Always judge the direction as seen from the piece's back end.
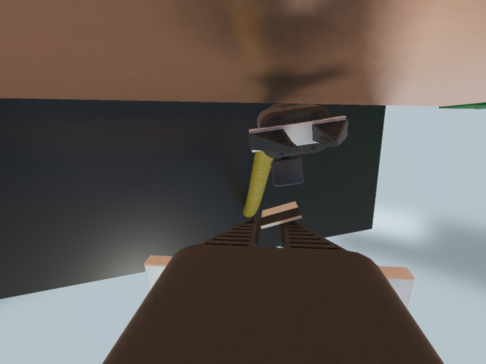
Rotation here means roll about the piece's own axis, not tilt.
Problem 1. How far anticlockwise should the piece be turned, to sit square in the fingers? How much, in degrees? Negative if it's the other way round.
-17.5
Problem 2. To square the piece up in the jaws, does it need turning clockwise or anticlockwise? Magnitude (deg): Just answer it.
17.5 degrees clockwise
